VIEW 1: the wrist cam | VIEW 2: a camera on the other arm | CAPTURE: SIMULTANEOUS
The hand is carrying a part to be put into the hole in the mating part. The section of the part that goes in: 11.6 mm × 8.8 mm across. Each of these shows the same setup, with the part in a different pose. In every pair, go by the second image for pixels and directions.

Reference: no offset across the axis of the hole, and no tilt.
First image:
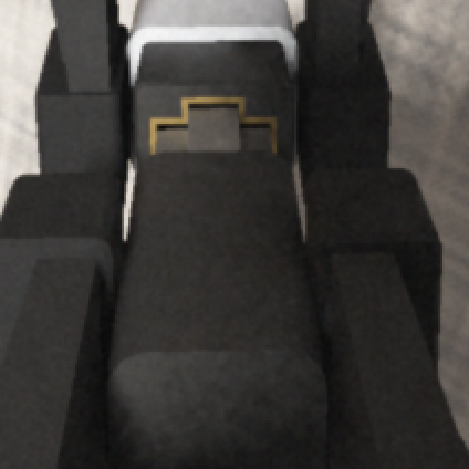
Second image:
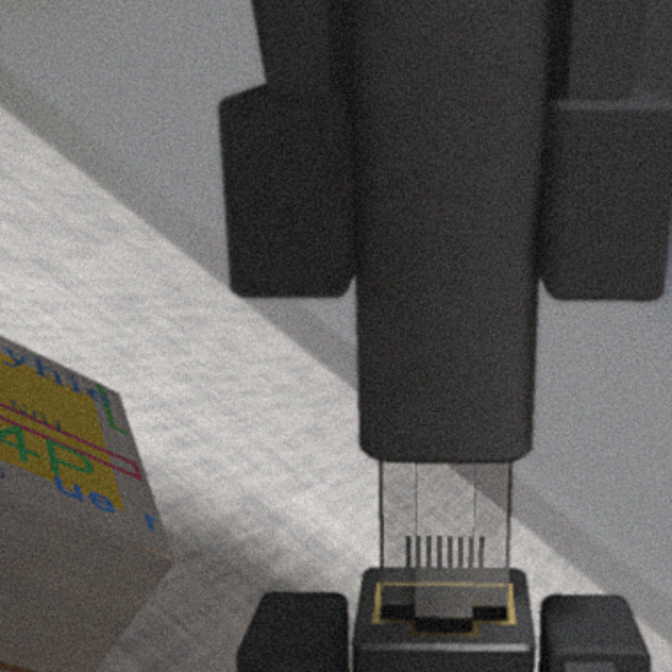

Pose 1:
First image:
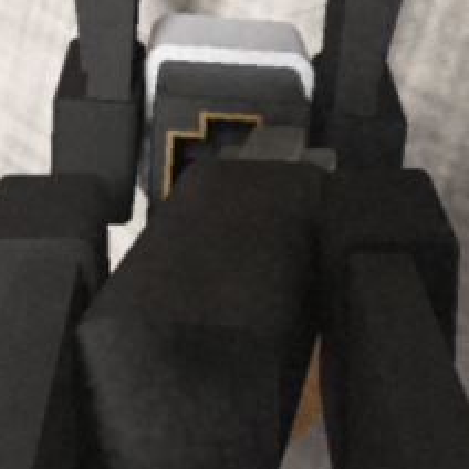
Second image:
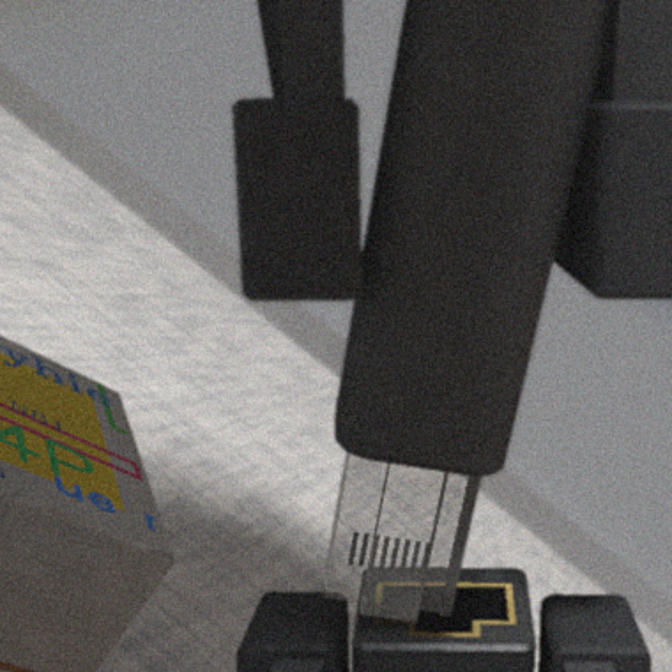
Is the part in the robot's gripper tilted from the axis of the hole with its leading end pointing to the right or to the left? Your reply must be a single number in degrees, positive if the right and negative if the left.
-11

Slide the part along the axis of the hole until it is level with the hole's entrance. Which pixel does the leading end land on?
[386, 602]

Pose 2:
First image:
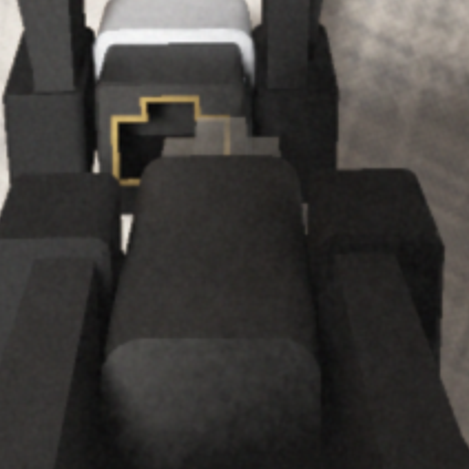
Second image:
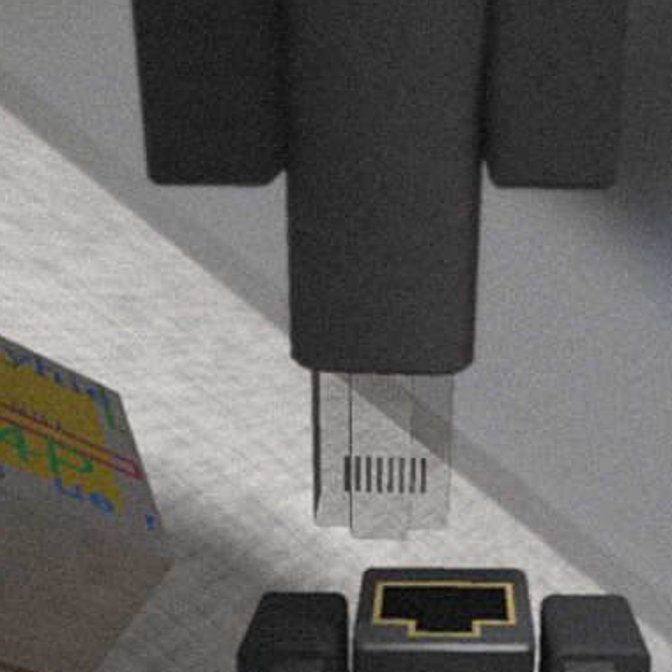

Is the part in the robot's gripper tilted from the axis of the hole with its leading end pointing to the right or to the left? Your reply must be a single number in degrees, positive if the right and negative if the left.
-1

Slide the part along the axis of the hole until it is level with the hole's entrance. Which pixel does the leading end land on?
[384, 610]

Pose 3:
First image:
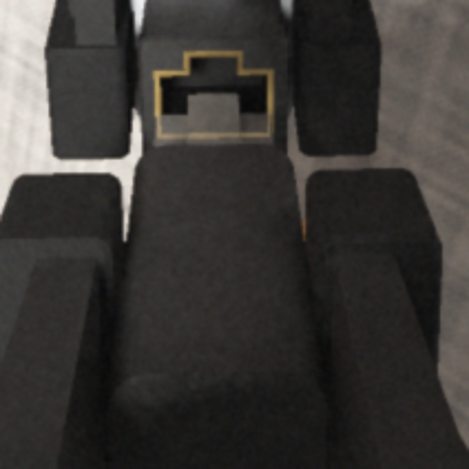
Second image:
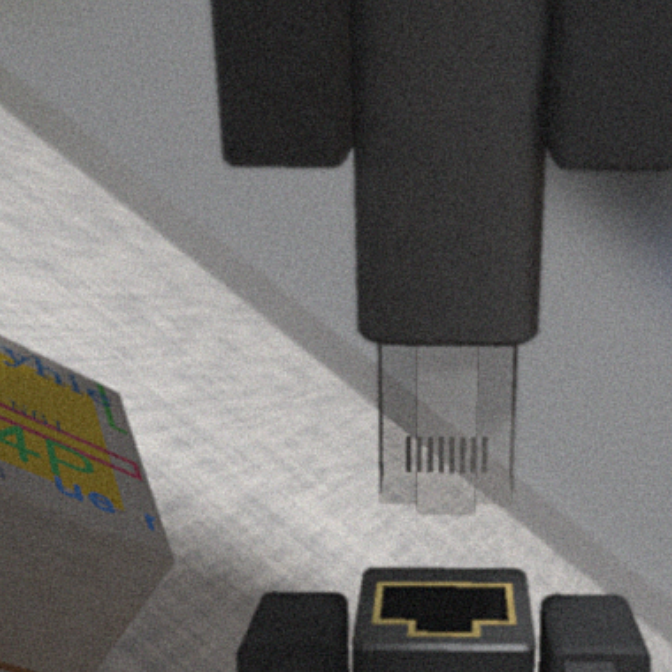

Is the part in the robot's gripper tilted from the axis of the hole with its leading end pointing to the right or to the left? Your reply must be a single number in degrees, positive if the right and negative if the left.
0

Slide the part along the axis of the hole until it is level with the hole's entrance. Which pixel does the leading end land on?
[445, 603]

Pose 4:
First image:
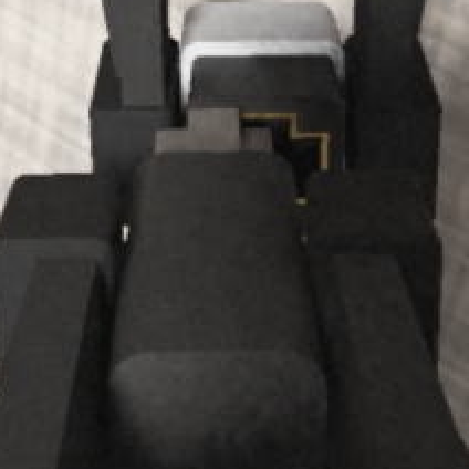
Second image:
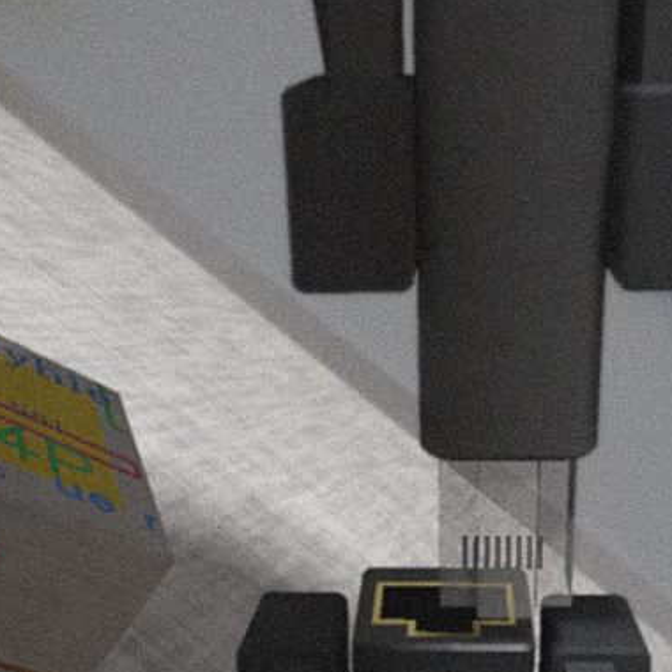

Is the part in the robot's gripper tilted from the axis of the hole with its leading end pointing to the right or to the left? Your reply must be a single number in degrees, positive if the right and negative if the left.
1

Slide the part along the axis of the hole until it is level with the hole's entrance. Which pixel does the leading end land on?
[503, 614]

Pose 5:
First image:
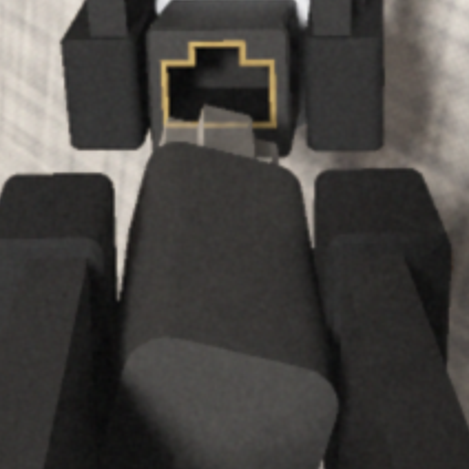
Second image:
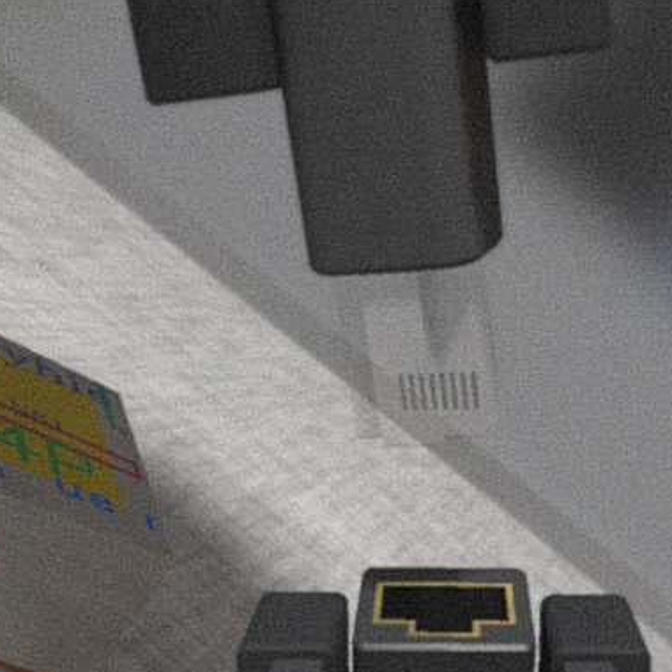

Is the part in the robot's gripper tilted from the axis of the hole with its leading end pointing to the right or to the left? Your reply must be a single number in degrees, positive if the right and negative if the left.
7

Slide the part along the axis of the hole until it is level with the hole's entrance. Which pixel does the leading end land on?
[429, 592]
